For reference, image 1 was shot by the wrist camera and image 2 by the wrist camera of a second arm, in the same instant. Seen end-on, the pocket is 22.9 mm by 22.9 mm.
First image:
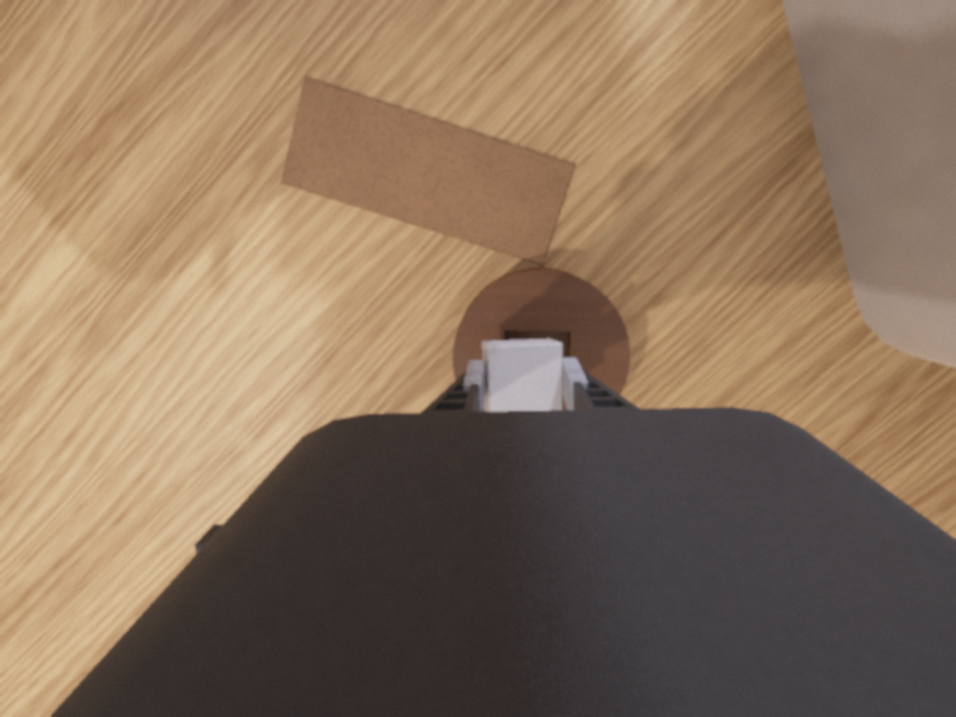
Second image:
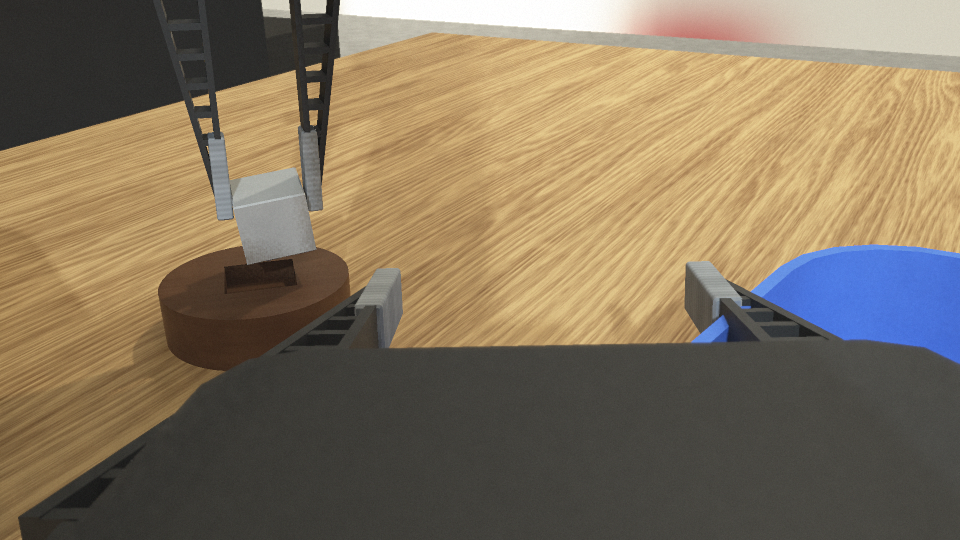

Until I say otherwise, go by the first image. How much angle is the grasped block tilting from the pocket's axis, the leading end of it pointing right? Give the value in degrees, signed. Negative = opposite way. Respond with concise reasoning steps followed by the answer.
Leading end at x=516, y=373
20 mm back along its center line: x=525, y=381
If it were straight, that would be at x=519, y=388
The difference has a component of 6.4 px right
At about 3.39 px/mm, that's 6.4 / 3.39 = 1.9 mm
Its back end leans asin(1.9 / 20) = 5° that way, so its leading end points left
=> -5
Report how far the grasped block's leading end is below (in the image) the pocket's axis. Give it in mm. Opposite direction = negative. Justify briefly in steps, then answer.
Leading end at x=516, y=373, pocket at x=536, y=363
Gap along the axis ≈ 10.3 mm
Pushed straight in, it lands at x=515, y=366
Its miss has a component of 3.2 px down in the image
Scale that way ≈ 2.82 px/mm
Offset = 3.2 / 2.82 = 1.1 mm
=> 1.1
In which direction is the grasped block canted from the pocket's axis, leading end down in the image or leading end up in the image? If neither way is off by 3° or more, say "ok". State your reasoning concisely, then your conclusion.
Leading end at x=516, y=373
20 mm back along its center line: x=525, y=381
If it were straight, that would be at x=519, y=388
The difference has a component of 6.9 px up in the image
At about 3.28 px/mm, that's 6.9 / 3.28 = 2.1 mm
Its back end leans asin(2.1 / 20) = 6° that way, so its leading end points down in the image
=> down
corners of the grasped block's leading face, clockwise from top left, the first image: x=483, y=342, x=547, y=340, x=548, y=403, x=485, y=406
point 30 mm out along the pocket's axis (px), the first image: x=543, y=385
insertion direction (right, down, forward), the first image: [0.02, -0.22, 0.98]
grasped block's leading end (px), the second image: x=278, y=243
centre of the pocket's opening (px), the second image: x=259, y=275
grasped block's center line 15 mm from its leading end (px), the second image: x=269, y=202
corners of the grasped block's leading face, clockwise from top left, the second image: x=243, y=235, x=305, y=222, x=314, y=250, x=249, y=265
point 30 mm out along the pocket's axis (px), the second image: x=248, y=189
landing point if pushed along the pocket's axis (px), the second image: x=281, y=271
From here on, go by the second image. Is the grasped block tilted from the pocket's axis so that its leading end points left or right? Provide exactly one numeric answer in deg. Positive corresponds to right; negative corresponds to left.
5
